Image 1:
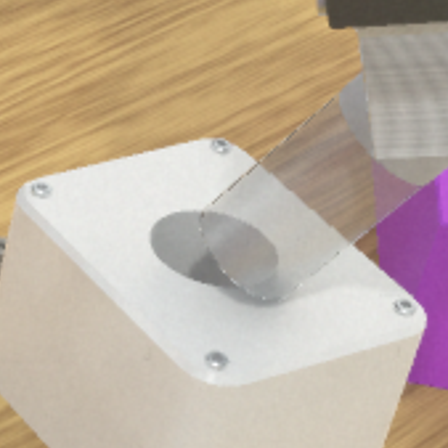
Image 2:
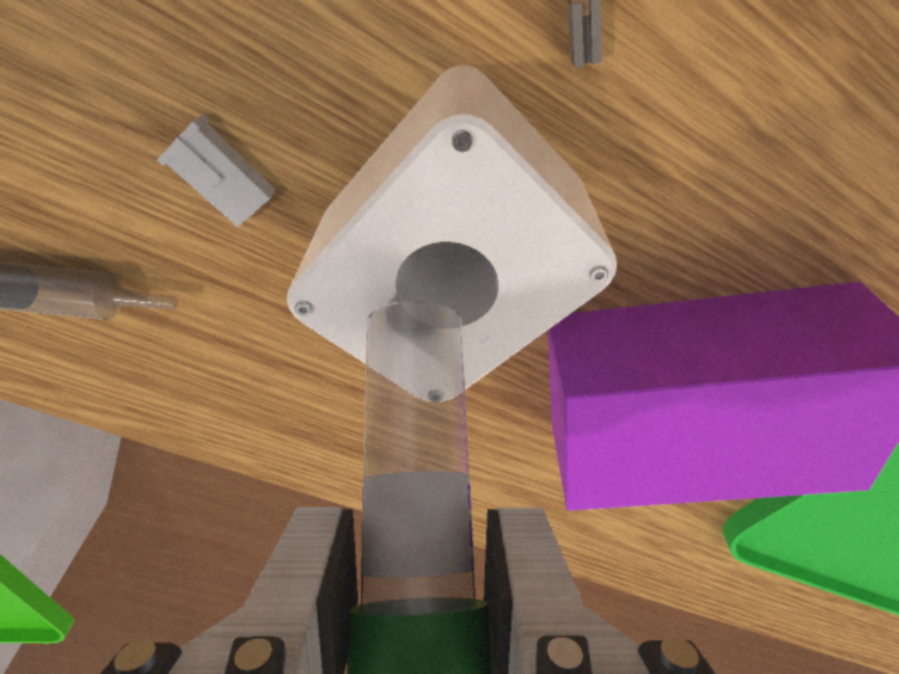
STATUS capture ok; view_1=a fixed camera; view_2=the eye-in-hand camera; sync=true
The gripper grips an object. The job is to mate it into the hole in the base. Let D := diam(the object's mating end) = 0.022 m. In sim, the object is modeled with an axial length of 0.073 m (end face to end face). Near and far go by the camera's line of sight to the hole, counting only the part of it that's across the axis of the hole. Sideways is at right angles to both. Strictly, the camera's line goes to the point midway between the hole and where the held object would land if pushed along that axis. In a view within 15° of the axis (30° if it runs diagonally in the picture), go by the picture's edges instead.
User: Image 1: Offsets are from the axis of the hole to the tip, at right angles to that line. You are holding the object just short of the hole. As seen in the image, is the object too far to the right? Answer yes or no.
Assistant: Yes
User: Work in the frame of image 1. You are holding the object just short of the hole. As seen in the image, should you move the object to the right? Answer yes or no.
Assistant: No
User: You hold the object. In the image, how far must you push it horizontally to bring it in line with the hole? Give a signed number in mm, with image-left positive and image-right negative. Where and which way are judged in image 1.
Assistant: +5.2 mm
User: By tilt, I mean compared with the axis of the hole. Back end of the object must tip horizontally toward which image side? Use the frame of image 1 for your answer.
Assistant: Left
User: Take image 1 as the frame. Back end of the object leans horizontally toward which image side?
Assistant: Right
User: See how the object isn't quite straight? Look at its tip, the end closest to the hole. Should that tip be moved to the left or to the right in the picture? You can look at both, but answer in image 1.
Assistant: Right
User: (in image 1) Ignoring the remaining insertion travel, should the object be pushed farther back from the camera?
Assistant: Yes.
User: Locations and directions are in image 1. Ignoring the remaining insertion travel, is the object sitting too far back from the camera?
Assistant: No.
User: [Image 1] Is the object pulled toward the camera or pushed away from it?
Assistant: pulled
